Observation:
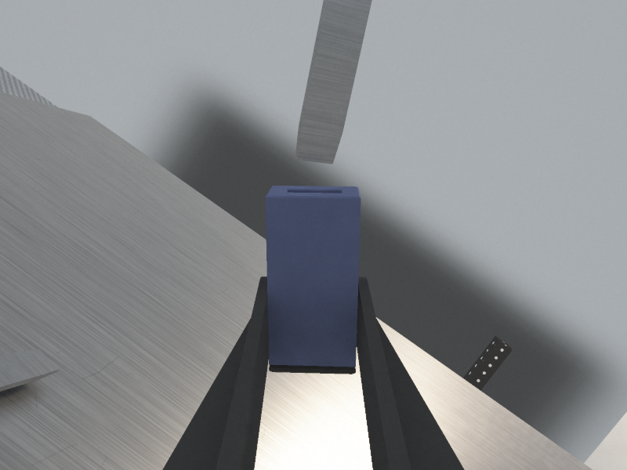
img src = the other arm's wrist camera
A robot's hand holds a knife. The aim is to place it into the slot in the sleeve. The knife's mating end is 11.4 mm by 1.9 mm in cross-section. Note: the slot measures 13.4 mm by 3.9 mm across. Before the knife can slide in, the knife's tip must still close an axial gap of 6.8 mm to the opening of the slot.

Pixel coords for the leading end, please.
[314, 161]

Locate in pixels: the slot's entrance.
[314, 190]

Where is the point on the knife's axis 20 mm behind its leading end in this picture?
[331, 79]

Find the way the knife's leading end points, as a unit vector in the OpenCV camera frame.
[-0.20, 0.94, 0.28]

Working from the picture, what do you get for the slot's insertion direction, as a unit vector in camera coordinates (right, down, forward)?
[0.00, 0.96, 0.28]

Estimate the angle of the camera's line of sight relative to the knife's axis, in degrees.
82

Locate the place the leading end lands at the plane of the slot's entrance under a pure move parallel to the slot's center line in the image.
[314, 188]

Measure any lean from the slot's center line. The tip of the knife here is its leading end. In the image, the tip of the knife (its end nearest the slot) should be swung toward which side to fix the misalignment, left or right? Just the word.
right

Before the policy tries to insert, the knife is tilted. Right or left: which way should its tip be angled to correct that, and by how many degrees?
Right, 12 degrees

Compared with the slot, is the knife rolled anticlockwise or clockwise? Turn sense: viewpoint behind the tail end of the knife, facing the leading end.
Anticlockwise

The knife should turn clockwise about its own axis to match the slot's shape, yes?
Yes

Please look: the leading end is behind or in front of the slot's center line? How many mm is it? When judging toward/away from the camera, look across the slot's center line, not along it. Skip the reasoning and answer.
3.3 mm behind

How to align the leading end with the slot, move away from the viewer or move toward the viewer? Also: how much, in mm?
3.3 mm toward
